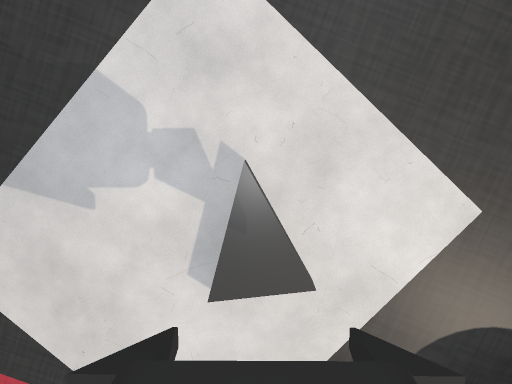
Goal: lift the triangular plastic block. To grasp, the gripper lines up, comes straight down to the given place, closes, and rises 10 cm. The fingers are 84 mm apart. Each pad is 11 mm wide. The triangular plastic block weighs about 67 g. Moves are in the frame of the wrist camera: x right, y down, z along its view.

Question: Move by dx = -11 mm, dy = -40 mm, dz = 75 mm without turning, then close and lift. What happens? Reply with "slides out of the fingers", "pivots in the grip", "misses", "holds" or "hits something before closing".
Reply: holds

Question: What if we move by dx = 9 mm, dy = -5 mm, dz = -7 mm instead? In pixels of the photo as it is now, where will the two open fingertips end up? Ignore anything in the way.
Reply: [194, 332] and [372, 332]

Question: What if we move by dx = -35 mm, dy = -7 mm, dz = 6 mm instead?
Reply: [112, 318] and [277, 318]
